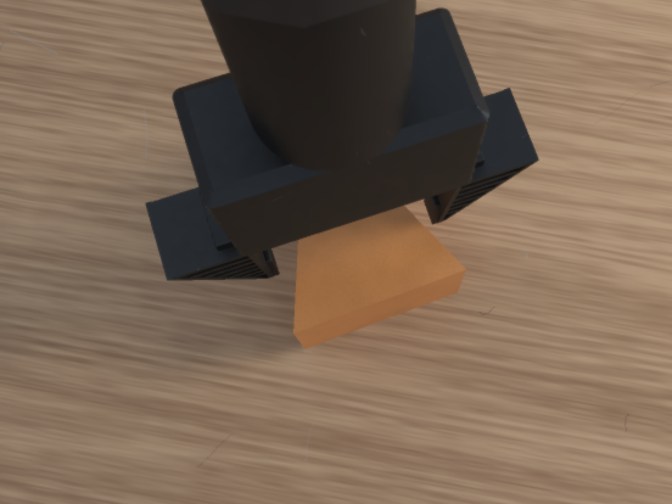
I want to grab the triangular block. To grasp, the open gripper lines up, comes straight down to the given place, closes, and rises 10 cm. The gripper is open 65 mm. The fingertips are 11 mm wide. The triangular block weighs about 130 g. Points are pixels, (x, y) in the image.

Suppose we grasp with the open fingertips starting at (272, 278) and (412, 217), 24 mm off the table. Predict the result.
It's held firmly, and lifts cleanly.
